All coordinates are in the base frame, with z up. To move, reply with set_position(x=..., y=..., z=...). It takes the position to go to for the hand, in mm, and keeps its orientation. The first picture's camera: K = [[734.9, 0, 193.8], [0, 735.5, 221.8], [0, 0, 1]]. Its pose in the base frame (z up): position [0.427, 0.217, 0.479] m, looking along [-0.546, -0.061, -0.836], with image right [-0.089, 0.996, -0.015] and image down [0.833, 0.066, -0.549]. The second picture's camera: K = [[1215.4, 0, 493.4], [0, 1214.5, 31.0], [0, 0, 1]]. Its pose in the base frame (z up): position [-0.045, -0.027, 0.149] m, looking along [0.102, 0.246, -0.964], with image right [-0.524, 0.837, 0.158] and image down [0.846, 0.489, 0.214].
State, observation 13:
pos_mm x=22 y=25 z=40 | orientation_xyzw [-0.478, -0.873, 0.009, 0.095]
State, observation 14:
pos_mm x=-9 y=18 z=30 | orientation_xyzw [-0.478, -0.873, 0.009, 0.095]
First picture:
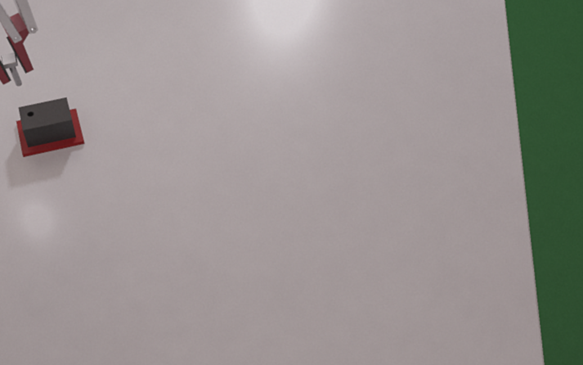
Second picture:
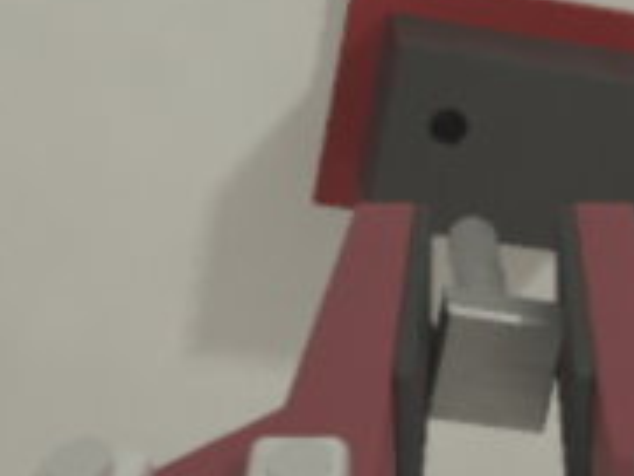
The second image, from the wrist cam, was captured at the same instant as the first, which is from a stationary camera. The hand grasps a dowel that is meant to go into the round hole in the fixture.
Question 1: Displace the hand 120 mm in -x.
set_position(x=-129, y=18, z=30)
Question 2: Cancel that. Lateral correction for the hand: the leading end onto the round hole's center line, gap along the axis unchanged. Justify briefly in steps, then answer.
Now at x=-9 y=18 z=30
Move by x=-2 y=1 z=0
x: -9 - 2 = -11
y: 18 + 1 = 19
z: 30 + 0 = 30
Answer: set_position(x=-11, y=19, z=30)
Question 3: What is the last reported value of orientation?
[-0.478, -0.873, 0.009, 0.095]
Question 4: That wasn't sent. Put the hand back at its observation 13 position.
set_position(x=22, y=25, z=40)
